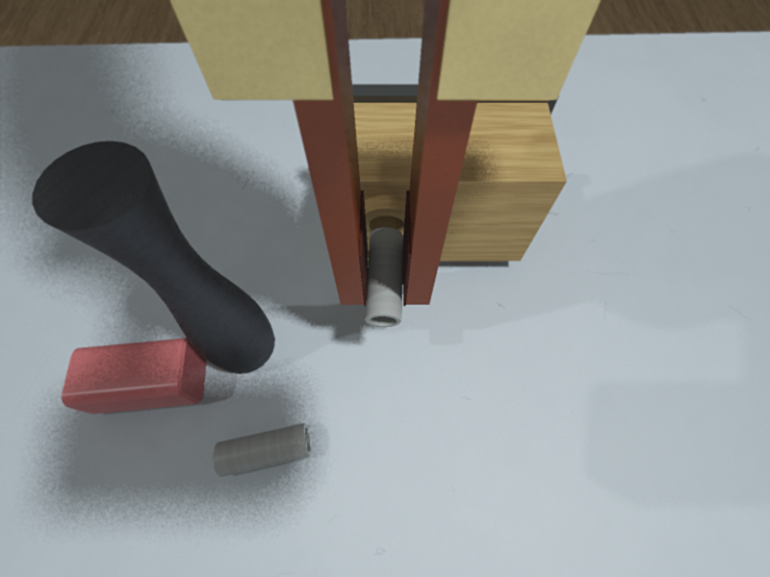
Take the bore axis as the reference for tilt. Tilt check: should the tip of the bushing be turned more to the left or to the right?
left
